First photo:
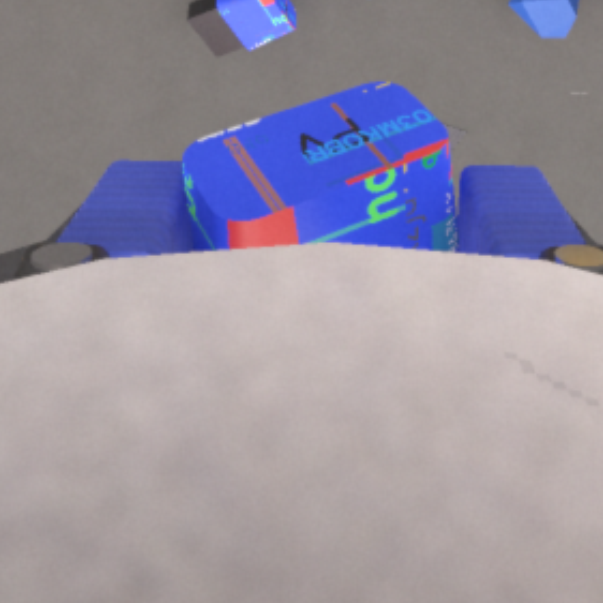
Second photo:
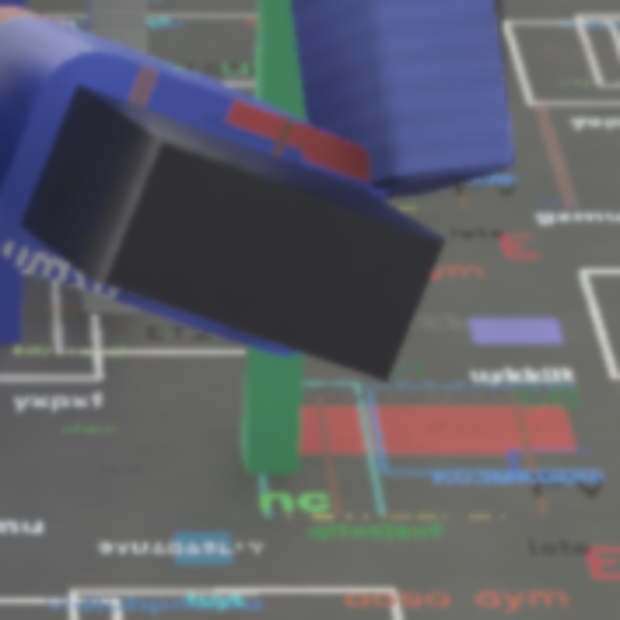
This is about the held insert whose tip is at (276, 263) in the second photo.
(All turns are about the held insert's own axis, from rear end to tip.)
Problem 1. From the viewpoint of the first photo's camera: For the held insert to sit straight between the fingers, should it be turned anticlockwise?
no
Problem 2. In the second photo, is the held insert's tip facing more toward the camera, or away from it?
toward
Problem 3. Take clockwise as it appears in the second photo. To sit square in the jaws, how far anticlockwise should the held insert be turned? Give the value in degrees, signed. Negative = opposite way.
26
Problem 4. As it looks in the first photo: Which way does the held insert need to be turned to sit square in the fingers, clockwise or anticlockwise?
clockwise
